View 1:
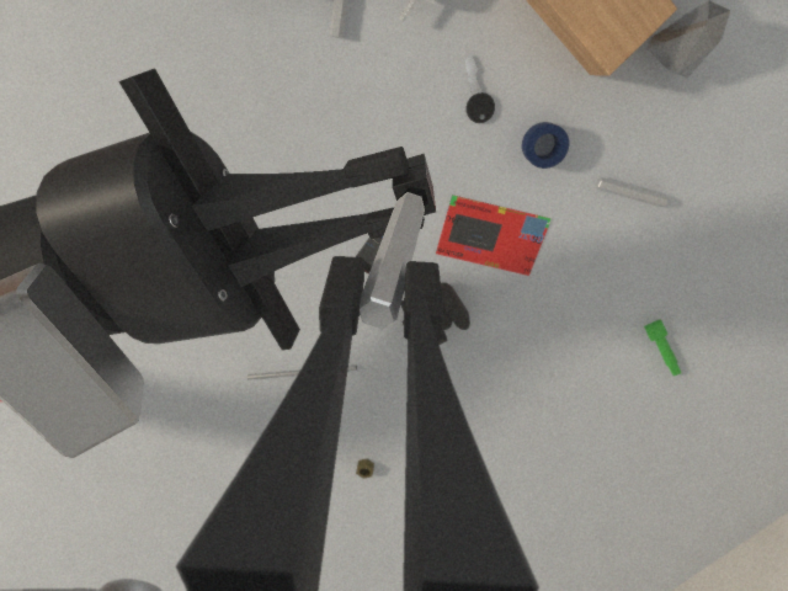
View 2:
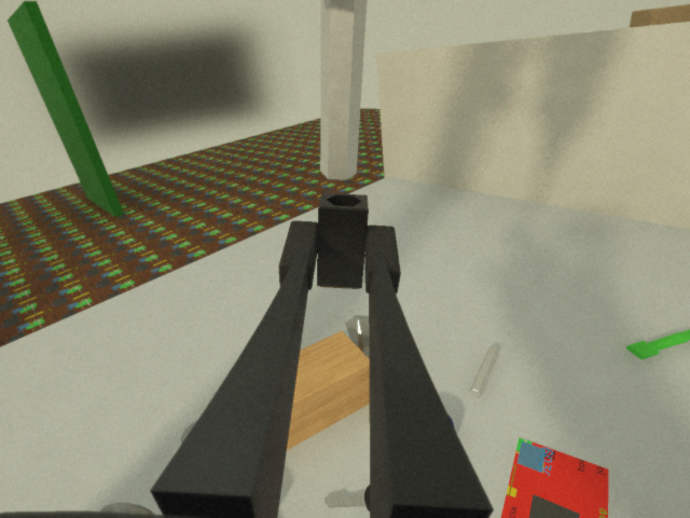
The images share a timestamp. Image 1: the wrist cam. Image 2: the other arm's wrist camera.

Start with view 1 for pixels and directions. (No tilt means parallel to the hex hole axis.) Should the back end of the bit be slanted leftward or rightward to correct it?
It should be slanted rightward.
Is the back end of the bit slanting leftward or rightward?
It slants leftward.
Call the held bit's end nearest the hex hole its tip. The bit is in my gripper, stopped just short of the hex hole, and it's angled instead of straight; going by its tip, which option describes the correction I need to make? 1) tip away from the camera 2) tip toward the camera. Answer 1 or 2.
1
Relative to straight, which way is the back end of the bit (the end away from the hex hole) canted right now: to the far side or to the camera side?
Far side
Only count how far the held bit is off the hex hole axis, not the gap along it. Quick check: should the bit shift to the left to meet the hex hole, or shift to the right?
It should shift to the right.
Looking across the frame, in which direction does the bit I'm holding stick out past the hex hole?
To the left.
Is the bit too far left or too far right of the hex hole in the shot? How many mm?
Left, 1 mm
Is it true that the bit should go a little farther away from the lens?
Yes
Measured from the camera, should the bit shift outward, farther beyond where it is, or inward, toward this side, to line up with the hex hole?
Outward
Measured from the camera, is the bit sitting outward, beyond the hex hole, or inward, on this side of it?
Inward
